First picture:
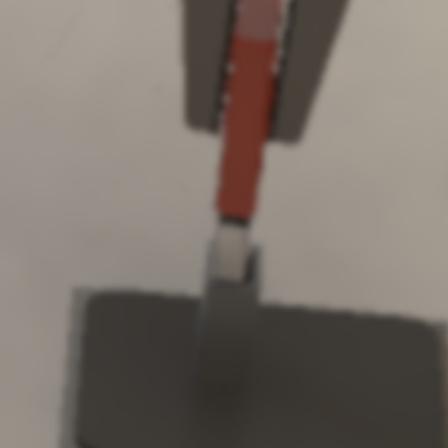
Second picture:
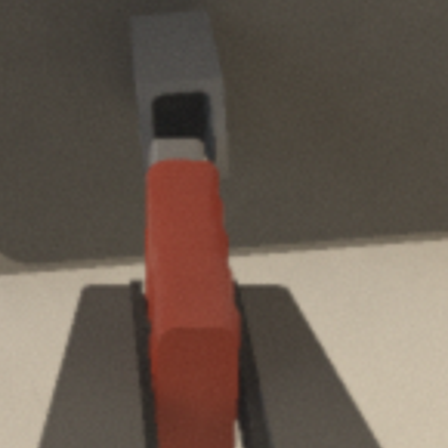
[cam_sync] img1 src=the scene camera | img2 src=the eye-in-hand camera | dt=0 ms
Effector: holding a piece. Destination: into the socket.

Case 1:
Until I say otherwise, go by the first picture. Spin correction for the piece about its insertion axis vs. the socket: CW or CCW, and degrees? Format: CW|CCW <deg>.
CCW 5
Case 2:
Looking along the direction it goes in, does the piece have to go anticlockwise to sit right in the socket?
Yes
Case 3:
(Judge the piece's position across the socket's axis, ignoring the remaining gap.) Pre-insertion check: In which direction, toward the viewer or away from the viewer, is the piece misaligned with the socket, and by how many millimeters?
Toward the viewer, 3.7 mm
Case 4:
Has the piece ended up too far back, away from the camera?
No
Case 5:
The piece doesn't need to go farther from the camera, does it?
Yes, it does.
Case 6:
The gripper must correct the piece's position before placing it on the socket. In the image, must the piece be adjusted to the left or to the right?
To the right
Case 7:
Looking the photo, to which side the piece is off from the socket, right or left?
Left
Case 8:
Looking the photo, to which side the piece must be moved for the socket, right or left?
Right
